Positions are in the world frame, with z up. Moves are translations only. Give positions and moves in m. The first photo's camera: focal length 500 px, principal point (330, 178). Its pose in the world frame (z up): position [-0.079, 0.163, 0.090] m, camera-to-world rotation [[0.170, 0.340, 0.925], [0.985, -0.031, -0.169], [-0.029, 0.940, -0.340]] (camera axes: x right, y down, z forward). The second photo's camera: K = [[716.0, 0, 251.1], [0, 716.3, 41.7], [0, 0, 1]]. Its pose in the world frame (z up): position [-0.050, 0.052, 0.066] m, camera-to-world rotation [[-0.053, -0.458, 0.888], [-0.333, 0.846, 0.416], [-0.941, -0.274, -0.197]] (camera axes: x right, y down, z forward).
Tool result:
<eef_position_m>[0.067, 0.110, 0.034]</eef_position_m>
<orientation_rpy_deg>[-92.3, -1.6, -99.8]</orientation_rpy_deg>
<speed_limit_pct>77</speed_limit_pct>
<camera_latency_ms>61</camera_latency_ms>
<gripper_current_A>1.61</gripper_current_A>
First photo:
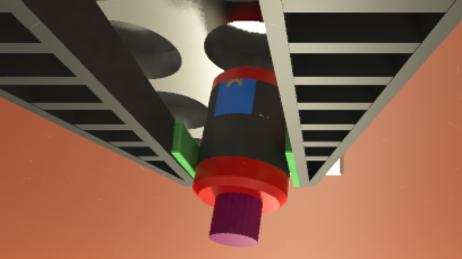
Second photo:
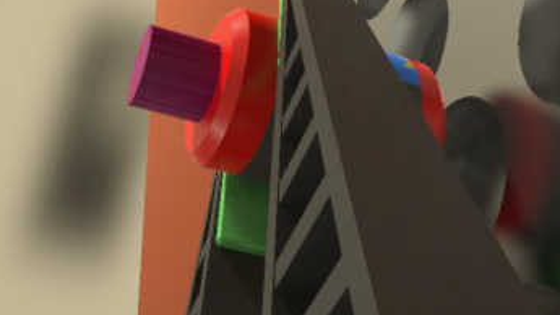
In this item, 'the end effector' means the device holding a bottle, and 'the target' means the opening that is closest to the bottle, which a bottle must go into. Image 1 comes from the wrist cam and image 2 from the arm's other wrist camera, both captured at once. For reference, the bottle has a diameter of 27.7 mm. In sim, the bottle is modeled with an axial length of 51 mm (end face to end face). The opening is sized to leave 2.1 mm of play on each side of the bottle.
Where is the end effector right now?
[0.067, 0.110, 0.034]
